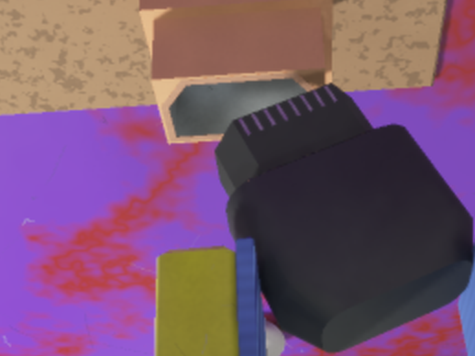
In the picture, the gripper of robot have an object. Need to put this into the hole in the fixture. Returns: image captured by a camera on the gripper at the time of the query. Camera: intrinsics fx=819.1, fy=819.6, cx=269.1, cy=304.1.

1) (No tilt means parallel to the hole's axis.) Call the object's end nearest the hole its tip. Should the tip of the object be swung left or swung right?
It should be swung right.
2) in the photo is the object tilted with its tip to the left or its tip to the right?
left
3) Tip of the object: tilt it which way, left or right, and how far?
23° to the right
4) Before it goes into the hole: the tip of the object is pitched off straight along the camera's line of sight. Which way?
Away from the lens
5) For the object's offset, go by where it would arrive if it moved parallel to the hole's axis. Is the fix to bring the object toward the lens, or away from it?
Away from the lens, 4.4 mm.
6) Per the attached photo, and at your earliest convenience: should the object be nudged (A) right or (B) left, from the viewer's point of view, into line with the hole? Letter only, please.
B
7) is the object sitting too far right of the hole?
yes
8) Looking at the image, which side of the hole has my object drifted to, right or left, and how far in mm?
Right, 6.5 mm
